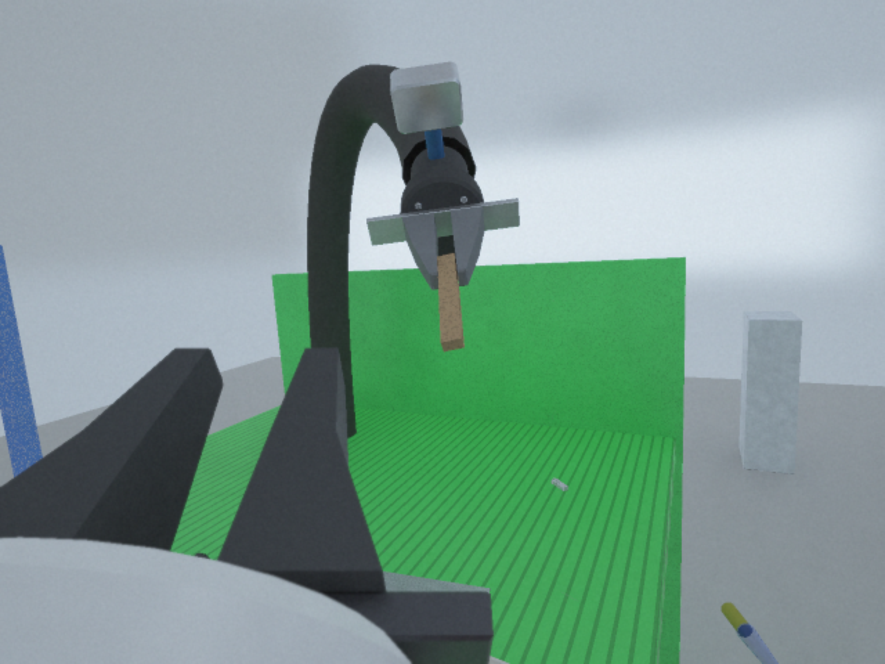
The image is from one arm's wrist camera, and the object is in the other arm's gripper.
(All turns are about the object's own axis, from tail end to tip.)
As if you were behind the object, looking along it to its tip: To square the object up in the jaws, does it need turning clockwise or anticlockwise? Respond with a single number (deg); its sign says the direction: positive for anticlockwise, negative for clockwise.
7
